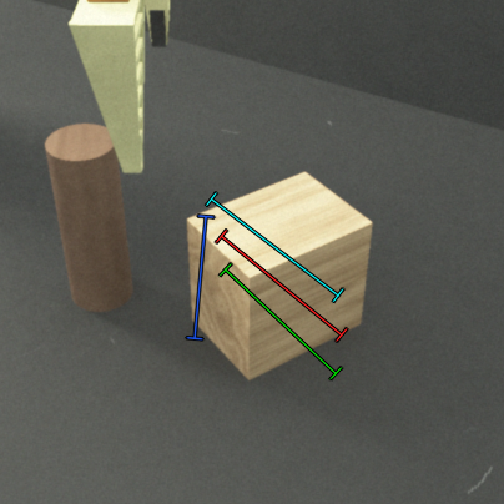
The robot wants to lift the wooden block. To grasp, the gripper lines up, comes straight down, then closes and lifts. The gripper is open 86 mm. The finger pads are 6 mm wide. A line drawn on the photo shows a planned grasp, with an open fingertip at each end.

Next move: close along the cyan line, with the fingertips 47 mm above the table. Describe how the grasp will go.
It's held firmly, and lifts cleanly.
